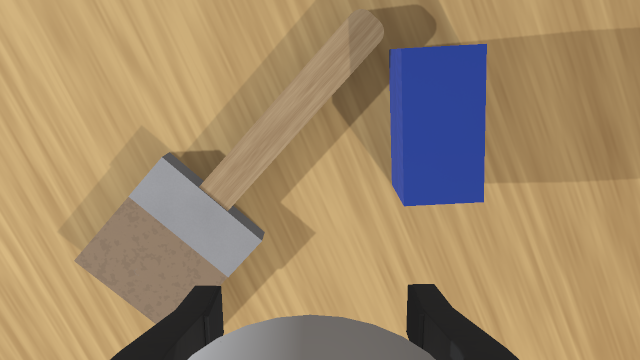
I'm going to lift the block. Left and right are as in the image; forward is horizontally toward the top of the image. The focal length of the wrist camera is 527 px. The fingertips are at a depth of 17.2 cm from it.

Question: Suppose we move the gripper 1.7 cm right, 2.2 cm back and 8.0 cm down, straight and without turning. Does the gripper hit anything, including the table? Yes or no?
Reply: No

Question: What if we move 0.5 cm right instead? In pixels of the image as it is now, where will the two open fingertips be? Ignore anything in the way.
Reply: (237, 309) and (421, 308)

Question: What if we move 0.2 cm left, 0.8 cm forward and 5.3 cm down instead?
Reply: (239, 233) and (382, 232)

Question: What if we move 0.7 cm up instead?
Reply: (218, 320) and (410, 318)
